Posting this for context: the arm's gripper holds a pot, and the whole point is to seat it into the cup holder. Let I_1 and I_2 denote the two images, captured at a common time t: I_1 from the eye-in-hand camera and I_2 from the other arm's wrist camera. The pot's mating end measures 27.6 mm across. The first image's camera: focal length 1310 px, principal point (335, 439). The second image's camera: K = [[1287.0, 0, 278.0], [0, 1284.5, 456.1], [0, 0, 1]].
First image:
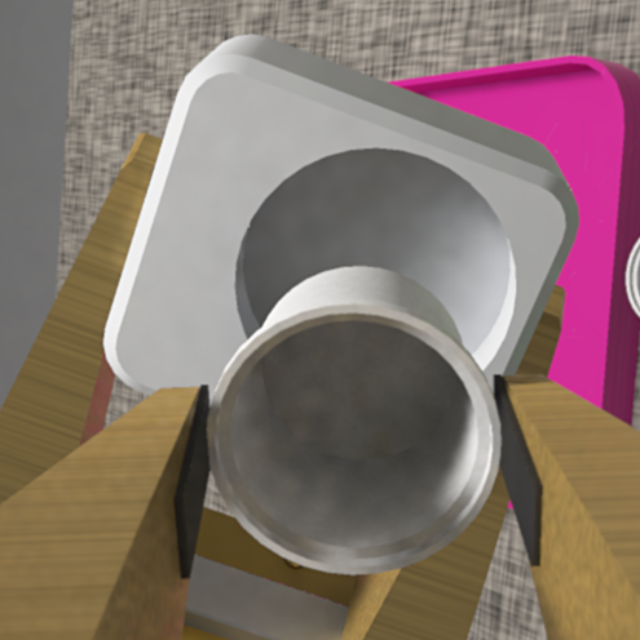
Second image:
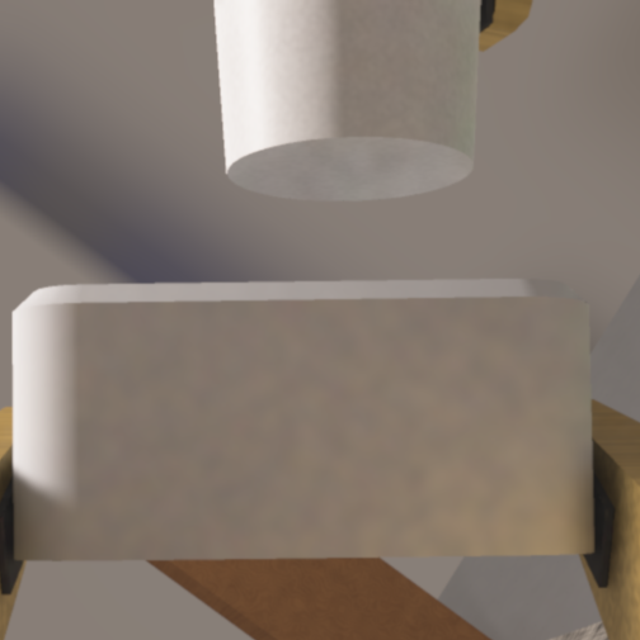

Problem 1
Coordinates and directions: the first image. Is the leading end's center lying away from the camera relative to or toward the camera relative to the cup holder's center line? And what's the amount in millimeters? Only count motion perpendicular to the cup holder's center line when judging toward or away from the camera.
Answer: 6 mm away

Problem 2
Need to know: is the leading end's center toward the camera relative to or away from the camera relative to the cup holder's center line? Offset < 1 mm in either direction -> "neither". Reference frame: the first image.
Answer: away

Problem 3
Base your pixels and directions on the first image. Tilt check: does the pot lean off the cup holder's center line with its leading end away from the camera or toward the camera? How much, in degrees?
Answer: 0°

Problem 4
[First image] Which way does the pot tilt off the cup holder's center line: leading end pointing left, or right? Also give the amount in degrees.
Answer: 0°

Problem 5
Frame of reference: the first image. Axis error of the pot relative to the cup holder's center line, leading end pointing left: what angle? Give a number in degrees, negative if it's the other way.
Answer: 0

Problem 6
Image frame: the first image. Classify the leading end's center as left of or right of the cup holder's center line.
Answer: left

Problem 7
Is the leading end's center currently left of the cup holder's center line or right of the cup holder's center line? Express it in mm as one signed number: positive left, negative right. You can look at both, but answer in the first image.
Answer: 1
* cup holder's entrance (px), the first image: (374, 289)
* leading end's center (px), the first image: (360, 368)
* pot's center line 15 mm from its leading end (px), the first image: (356, 410)
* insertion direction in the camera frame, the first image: [0.05, -0.39, 0.92]
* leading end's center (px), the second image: (349, 172)
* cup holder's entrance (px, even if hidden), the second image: (343, 319)
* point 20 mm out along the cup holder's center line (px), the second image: (340, 149)
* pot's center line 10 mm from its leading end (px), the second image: (348, 84)
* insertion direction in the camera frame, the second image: [0.01, 1.00, -0.04]
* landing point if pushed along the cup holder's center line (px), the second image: (351, 311)
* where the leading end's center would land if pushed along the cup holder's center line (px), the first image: (363, 330)
